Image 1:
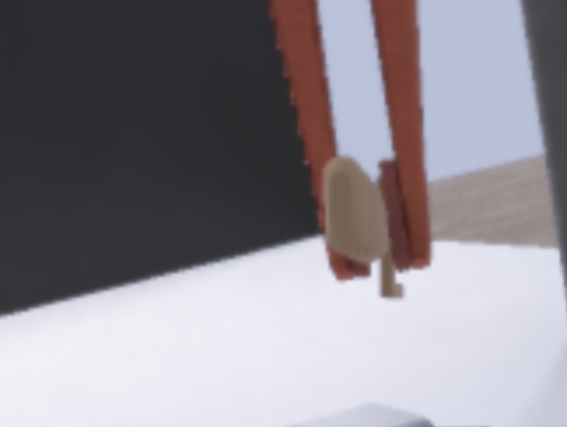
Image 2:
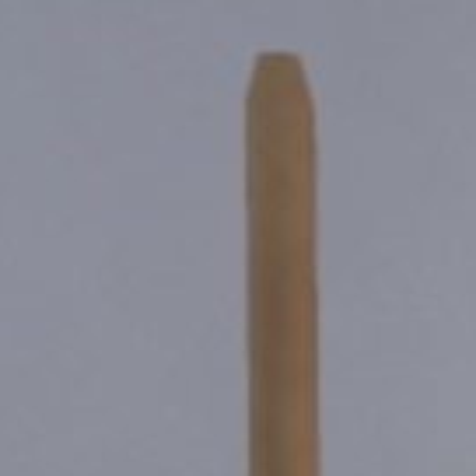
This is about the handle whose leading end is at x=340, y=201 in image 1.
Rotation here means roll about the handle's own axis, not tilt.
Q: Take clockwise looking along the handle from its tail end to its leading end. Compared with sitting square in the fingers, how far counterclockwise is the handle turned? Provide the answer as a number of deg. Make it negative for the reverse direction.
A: +7.7

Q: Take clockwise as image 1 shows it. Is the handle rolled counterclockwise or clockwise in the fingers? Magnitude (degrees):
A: Clockwise, 7.7°

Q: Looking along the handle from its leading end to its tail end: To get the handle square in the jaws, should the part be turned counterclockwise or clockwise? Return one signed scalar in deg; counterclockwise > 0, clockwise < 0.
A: +7.7
